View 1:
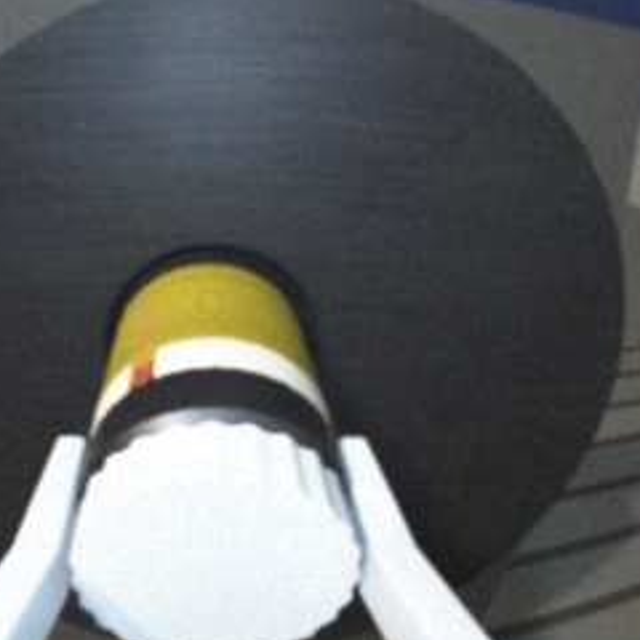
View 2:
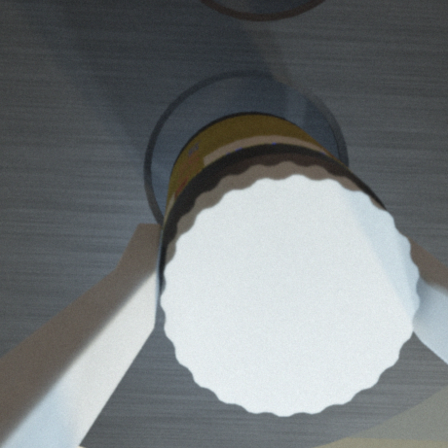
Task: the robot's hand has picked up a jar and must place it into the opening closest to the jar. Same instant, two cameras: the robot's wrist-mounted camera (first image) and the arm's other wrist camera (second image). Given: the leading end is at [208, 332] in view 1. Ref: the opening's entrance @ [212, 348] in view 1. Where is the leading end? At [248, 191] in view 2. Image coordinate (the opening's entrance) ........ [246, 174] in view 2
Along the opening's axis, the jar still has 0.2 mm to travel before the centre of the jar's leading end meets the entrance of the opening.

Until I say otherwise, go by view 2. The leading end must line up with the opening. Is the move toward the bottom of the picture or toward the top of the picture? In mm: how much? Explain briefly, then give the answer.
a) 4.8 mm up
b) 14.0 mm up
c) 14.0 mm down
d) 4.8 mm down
Leading end at [248, 191], opening at [246, 174]
Gap along the axis ≈ 0.2 mm
Pushed straight in, it lands at [248, 191]
Its miss has a component of 16.6 px toward the bottom of the picture
Scale that way ≈ 3.43 px/mm
Offset = 16.6 / 3.43 = 4.8 mm
=> a

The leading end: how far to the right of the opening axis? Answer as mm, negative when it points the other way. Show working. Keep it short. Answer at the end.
Leading end at [248, 191], opening at [246, 174]
Gap along the axis ≈ 0.2 mm
Pushed straight in, it lands at [248, 191]
Its miss has a component of 3.0 px to the right
Scale that way ≈ 3.51 px/mm
Offset = 3.0 / 3.51 = 0.9 mm
=> 0.9

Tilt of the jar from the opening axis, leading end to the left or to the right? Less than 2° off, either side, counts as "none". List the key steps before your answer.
Leading end at [248, 191]
50 mm back along its center line: [268, 243]
If it were straight, that would be at [268, 243]
The difference has a component of 0.2 px to the right
At about 4.63 px/mm, that's 0.2 / 4.63 = 0.0 mm
Its tail end leans asin(0.0 / 50) = 0° that way
=> none

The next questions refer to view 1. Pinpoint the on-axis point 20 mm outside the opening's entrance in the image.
[214, 388]

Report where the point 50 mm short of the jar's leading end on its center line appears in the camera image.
[212, 450]

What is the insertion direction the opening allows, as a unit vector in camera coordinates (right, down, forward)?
[-0.02, -0.40, 0.92]

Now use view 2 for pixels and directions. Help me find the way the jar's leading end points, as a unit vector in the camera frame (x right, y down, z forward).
[-0.01, -0.28, 0.96]

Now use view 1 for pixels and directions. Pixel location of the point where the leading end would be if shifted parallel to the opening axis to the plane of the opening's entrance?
[208, 332]
